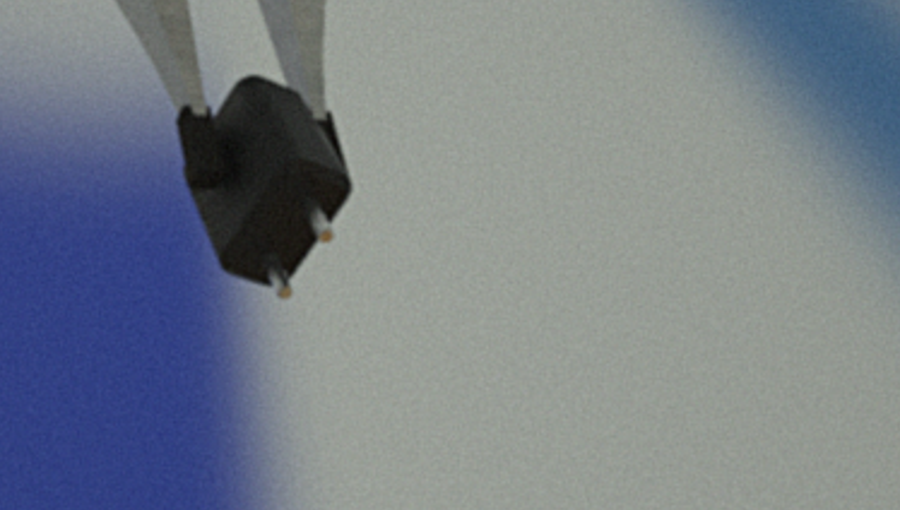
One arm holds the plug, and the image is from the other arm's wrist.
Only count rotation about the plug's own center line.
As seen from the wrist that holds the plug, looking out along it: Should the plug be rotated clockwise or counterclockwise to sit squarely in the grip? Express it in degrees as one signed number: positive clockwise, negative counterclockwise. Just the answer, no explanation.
19

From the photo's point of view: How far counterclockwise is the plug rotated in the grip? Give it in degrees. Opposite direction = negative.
-19
